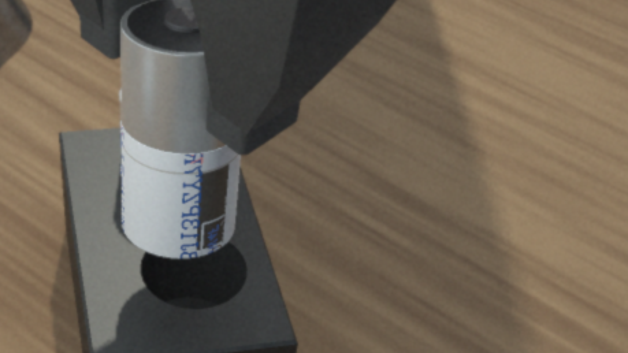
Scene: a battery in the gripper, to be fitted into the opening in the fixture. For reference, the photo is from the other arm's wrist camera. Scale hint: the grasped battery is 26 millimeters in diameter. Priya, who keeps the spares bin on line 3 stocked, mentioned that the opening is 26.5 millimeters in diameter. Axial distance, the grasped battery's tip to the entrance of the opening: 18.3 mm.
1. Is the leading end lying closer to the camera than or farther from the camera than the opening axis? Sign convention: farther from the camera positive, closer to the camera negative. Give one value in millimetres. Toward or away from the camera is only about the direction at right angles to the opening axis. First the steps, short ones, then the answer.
Leading end at (178, 223), opening at (193, 268)
Gap along the axis ≈ 18.3 mm
Pushed straight in, it lands at (176, 277)
Its miss has a component of 9.5 px closer to the camera
Scale that way ≈ 2.98 px/mm
Offset = 9.5 / 2.98 = 3.2 mm
=> -3.2
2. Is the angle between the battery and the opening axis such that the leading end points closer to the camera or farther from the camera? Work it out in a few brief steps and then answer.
Leading end at (178, 223)
50 mm back along its center line: (186, 23)
If it were straight, that would be at (186, 38)
The difference has a component of 16.3 px farther from the camera
At about 2.87 px/mm, that's 16.3 / 2.87 = 5.7 mm
Its tail end leans asin(5.7 / 50) = 7° that way, so its leading end points closer to the camera
=> Closer
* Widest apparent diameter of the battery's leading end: 112 px
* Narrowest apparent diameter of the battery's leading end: 68 px
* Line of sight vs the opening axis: 43 degrees
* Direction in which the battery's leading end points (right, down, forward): [-0.07, 0.76, 0.64]
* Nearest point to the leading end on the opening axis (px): (197, 215)
